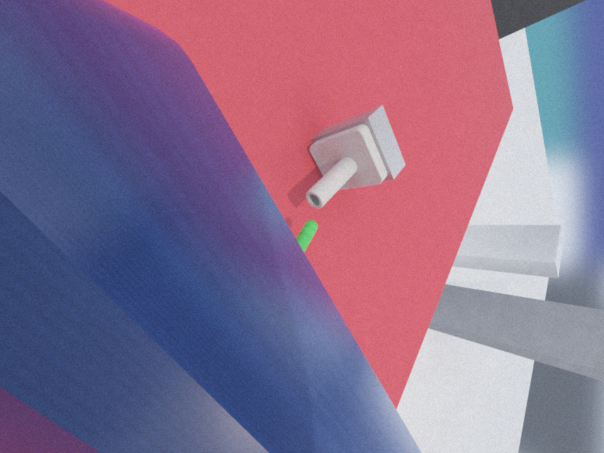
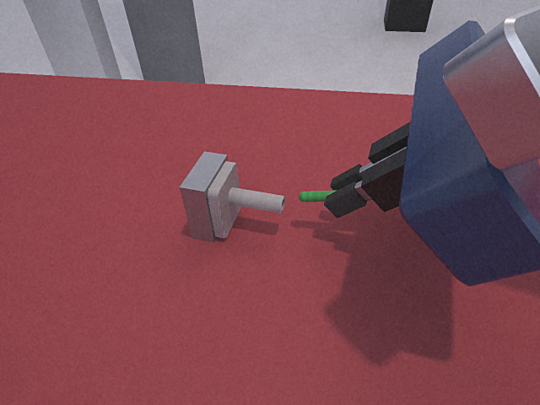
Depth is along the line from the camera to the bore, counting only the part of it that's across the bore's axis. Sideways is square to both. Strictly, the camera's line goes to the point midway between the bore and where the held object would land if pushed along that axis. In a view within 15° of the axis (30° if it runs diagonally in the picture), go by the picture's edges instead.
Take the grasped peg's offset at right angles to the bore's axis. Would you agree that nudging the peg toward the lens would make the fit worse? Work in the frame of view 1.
No
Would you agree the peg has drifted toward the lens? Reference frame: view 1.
No
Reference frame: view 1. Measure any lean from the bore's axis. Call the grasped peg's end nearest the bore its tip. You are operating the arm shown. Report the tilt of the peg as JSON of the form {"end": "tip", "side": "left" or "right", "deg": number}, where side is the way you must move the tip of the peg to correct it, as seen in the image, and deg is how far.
{"end": "tip", "side": "right", "deg": 11}
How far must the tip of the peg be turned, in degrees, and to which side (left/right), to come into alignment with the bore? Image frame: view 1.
11 degrees, right
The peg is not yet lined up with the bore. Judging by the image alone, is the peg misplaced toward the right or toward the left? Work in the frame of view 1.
Toward the right
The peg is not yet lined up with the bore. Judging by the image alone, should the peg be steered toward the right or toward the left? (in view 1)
Toward the left
